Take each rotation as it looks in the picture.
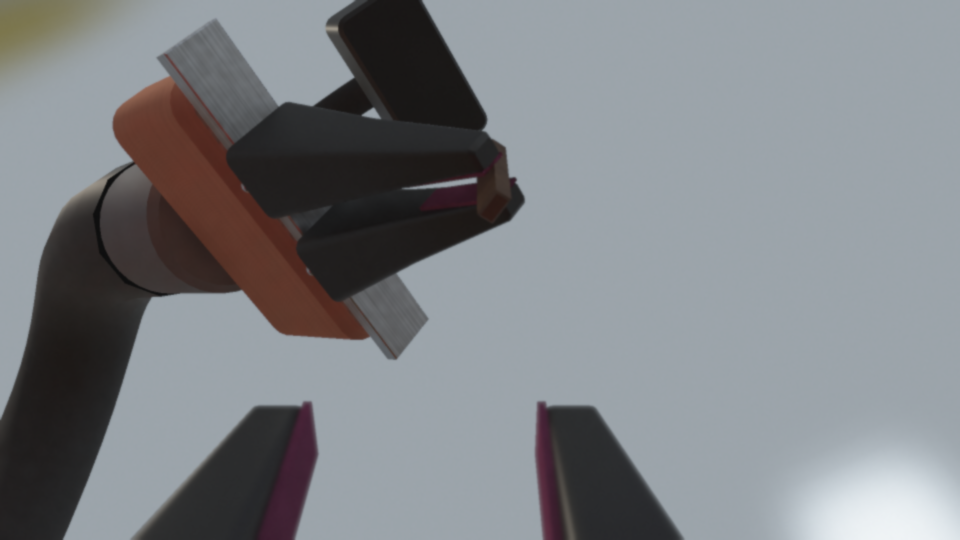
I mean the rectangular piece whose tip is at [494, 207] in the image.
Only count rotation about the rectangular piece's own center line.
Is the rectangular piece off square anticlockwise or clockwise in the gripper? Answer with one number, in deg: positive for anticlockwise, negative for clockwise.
27
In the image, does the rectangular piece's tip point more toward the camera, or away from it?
toward
